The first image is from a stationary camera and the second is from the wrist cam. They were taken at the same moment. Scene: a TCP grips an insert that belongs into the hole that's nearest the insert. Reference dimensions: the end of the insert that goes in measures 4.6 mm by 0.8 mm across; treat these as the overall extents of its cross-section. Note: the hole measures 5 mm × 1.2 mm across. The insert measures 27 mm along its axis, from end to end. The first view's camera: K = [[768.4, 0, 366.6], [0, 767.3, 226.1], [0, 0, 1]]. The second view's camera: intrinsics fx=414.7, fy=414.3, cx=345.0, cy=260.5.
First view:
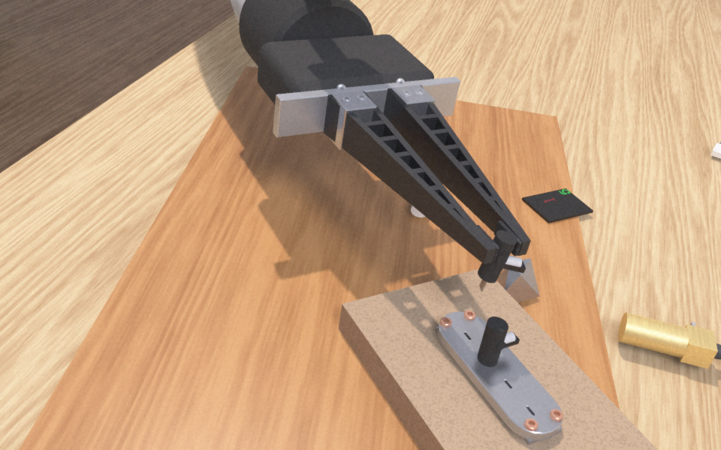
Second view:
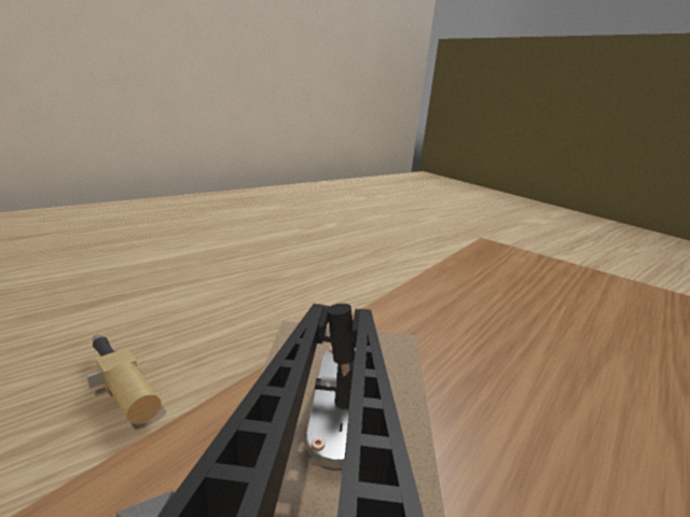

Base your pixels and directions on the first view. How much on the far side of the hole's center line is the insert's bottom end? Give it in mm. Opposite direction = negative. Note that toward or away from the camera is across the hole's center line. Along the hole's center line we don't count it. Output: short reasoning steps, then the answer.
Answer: The first view: tip at [480, 288], hole at [467, 335]
The second view: tip at [346, 373], hole at [341, 427]
Let g be the gap along the axis, d the offset away from the first view's camera, and s the offset to the right in the first view
s ≈ 0.1 mm
In the first view it looks 20.9 mm out along the axis: 0.75 g + 0.66 d = 20.9
In the second view it looks 19.5 mm out along the axis: 0.71 g - 0.5 d + 0.5 s = 19.5
Solving: g = 27.6 mm, d = 0.3 mm
Answer: 0.3
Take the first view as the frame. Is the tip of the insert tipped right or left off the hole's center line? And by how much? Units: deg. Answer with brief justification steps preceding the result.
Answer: Tip at [480, 288]
20 mm back along its center line: [499, 251]
If it were straight, that would be at [491, 251]
The difference has a component of 8.0 px right
At about 2.48 px/mm, that's 8.0 / 2.48 = 3.2 mm
Its rear end leans asin(3.2 / 20) = 9° that way, so its tip points left
Answer: 9° left
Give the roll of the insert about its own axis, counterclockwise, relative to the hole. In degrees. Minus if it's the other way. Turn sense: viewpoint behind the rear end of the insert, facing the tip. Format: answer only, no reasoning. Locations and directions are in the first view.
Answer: -24
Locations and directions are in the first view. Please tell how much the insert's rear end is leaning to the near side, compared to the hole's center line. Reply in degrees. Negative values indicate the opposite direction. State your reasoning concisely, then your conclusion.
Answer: Tip at [480, 288]
20 mm back along its center line: [499, 251]
If it were straight, that would be at [491, 251]
The difference has a component of 2.4 px to the far side
At about 1.4 px/mm, that's 2.4 / 1.4 = 1.7 mm
Its rear end leans asin(1.7 / 20) = 5° that way, so its tip points to the near side
Answer: -5
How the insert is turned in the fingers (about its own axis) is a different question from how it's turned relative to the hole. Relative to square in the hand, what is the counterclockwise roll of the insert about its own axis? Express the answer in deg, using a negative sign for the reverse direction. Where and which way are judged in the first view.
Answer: -24
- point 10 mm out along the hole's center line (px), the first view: [472, 319]
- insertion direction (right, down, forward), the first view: [-0.13, 0.81, 0.58]
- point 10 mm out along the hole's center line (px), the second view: [343, 408]
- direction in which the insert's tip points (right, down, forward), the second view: [0.09, 0.94, 0.33]
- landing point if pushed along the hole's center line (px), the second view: [340, 427]
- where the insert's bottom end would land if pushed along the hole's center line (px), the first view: [467, 335]
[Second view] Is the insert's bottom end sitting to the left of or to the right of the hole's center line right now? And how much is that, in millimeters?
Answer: 0.2 mm left
